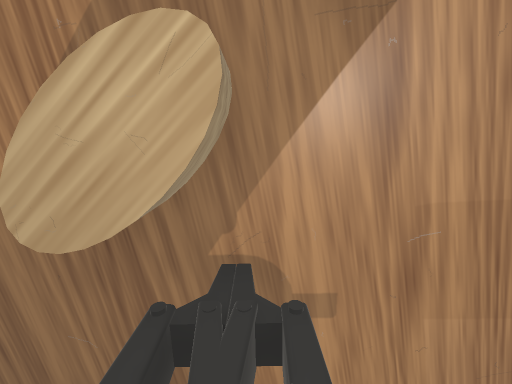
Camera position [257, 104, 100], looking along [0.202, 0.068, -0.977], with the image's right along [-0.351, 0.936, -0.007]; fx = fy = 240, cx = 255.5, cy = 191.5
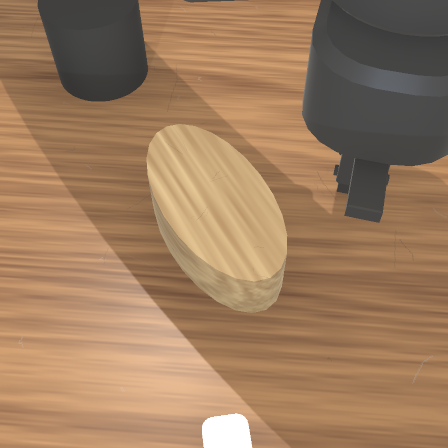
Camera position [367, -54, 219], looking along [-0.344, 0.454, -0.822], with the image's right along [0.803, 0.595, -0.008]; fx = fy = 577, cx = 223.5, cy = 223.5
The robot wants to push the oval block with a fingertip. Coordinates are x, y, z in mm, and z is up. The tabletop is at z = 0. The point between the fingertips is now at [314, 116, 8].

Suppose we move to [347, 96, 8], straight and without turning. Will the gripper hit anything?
No.
